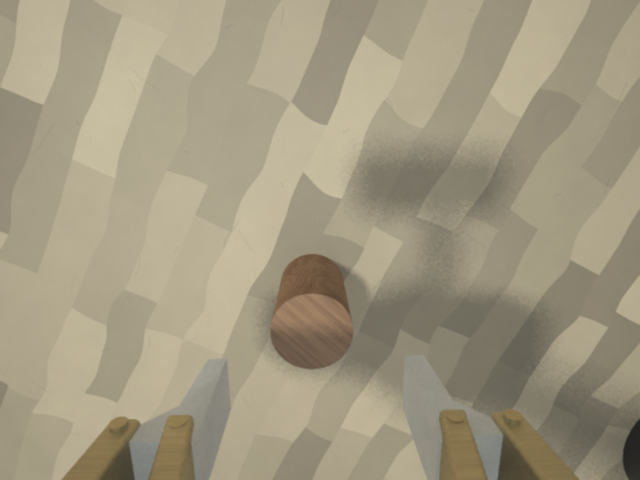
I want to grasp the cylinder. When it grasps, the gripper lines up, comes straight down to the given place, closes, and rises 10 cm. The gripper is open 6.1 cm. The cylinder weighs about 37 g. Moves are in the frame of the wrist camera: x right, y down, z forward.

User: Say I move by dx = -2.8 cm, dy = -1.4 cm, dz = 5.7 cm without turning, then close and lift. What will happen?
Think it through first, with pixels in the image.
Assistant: Open fingertips: (198, 314) and (322, 312)
Their height above the table: 3.8 cm
Way in: a finger hits the cylinder at (324, 353).
Answer: A finger hits the cylinder on the way in.

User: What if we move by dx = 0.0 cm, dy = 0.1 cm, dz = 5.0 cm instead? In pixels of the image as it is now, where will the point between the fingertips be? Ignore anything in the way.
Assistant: (317, 347)

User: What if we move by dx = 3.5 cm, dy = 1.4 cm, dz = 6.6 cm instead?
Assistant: (385, 363)
